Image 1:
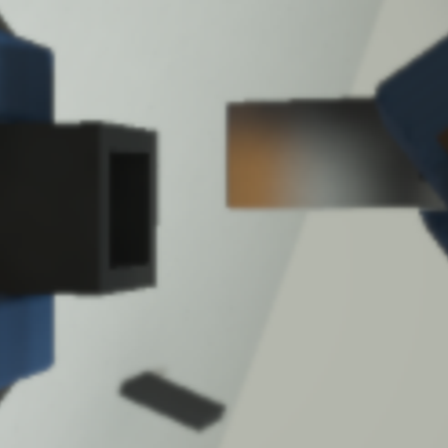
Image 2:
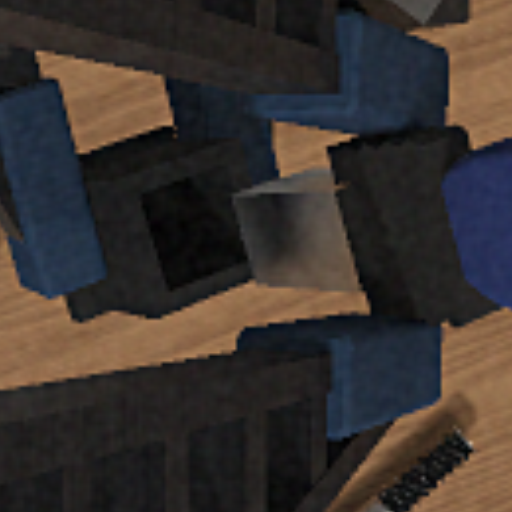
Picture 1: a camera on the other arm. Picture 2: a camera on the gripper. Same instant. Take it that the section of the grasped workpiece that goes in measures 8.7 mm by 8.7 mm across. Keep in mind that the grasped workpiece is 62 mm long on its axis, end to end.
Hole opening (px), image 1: x=130, y=208
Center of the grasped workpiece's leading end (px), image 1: x=240, y=158
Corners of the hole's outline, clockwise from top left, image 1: x=110, y=147, x=149, y=152, x=149, y=264, x=109, y=269
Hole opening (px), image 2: x=197, y=227
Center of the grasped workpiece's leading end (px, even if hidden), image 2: x=281, y=226
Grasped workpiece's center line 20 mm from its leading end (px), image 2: x=397, y=226
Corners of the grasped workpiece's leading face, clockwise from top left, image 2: x=231, y=196, x=306, y=171, x=328, y=254, x=255, y=282
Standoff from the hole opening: 9 mm
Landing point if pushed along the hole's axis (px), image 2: x=237, y=223
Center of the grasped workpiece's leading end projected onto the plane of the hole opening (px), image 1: x=135, y=159
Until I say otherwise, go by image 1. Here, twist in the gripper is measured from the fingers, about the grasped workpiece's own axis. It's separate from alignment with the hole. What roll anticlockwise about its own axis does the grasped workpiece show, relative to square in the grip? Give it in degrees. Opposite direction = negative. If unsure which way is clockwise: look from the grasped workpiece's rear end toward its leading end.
19
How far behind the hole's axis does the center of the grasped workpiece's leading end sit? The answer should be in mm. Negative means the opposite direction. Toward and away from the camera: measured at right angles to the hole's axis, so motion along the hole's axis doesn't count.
1
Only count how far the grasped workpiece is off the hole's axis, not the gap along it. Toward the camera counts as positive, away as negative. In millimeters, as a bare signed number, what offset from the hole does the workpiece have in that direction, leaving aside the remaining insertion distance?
-1
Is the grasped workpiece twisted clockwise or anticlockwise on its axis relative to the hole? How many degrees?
1 degree clockwise
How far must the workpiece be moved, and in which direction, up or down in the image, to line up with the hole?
4 mm down
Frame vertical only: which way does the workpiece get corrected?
Toward the bottom
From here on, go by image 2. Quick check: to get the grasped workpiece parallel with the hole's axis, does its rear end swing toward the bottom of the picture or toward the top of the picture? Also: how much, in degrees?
1 degree down
